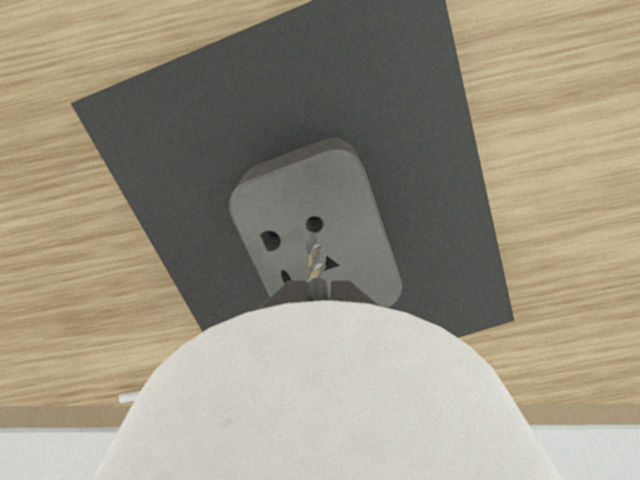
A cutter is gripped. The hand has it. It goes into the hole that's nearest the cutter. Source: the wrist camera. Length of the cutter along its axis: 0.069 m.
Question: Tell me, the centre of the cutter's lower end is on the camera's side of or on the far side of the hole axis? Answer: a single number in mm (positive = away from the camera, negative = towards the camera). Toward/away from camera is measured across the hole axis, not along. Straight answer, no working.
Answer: 2.3
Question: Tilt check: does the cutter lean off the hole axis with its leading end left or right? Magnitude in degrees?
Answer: Left, 1 deg
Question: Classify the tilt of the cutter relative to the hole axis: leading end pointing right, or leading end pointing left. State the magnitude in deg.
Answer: Left, 1 deg
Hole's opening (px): (314, 225)
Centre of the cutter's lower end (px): (314, 240)
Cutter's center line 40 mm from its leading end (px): (317, 288)
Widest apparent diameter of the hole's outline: 18 px
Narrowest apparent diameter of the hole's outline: 17 px
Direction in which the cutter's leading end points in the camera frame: [-0.03, -0.39, 0.92]
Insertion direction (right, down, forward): [-0.01, -0.38, 0.92]
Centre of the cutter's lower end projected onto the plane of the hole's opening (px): (314, 230)
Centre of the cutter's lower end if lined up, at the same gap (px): (314, 234)
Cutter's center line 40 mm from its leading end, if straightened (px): (315, 287)
